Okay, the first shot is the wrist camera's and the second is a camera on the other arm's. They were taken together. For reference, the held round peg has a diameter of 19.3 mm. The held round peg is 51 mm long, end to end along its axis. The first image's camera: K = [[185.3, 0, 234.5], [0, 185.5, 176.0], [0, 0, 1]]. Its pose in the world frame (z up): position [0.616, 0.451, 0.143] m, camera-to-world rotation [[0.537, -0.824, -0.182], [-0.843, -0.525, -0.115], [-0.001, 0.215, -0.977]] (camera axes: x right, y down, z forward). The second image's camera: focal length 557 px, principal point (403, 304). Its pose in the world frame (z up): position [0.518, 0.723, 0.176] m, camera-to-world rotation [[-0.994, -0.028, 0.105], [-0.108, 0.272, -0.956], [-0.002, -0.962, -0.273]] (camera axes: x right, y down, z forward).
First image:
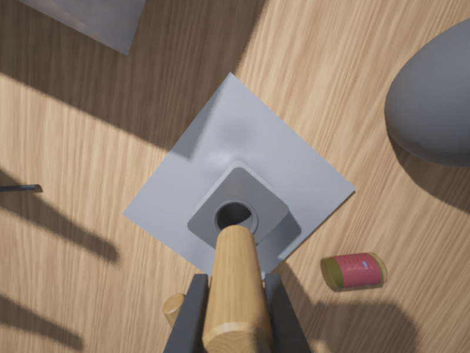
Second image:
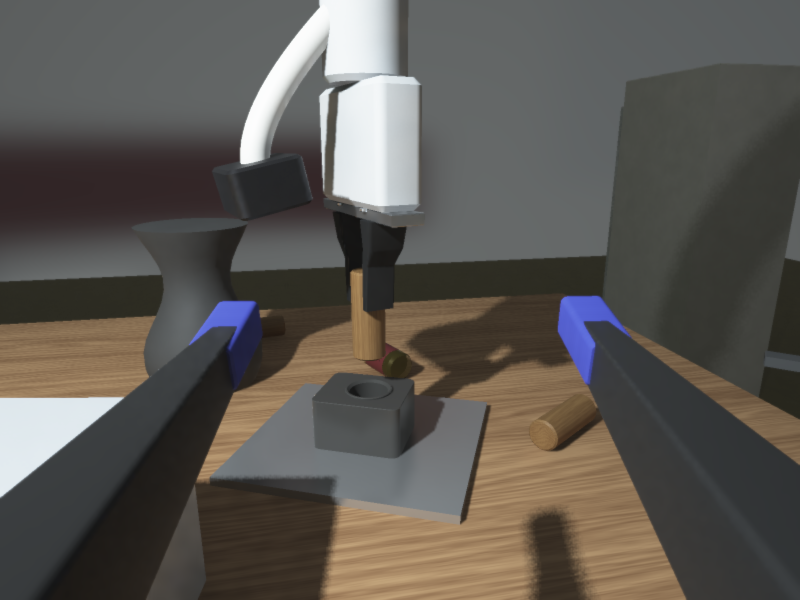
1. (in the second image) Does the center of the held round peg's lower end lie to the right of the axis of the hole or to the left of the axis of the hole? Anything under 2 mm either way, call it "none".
none
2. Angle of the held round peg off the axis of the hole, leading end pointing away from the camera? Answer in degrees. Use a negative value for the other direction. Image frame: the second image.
0
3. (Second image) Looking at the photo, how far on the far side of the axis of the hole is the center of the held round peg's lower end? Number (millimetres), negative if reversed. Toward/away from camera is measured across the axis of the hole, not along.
+0.8
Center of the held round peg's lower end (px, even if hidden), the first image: (235, 241)
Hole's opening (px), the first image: (235, 221)
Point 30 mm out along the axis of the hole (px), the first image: (235, 251)
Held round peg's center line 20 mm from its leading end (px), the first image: (236, 268)
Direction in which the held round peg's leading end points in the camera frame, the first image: [0.00, -0.21, 0.98]
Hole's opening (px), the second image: (368, 388)
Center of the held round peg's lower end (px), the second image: (369, 355)
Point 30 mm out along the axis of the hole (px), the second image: (367, 340)
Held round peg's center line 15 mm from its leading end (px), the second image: (368, 331)
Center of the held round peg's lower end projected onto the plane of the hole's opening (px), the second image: (370, 387)
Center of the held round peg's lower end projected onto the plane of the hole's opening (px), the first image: (235, 223)
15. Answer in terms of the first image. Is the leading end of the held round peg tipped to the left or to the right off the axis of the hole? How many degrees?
0°
